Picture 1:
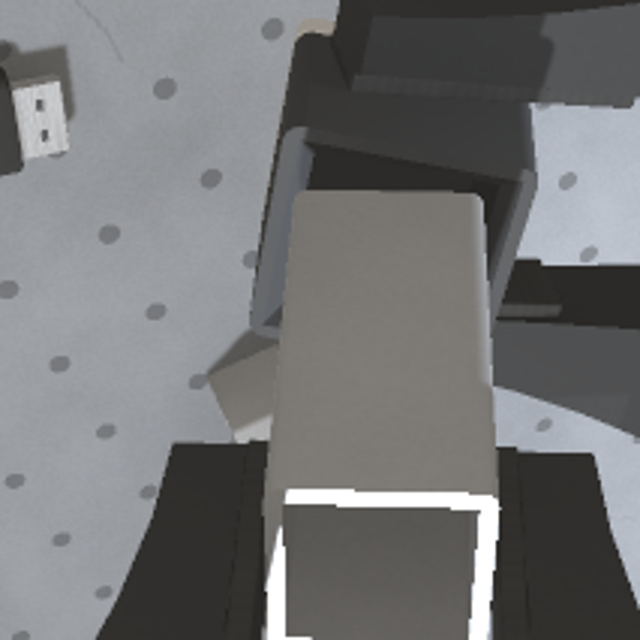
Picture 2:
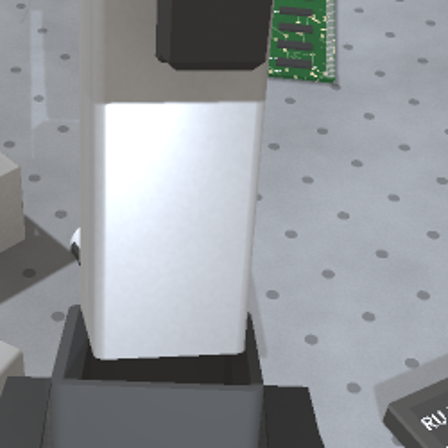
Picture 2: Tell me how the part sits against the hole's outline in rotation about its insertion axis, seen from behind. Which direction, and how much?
Counterclockwise, 11 degrees
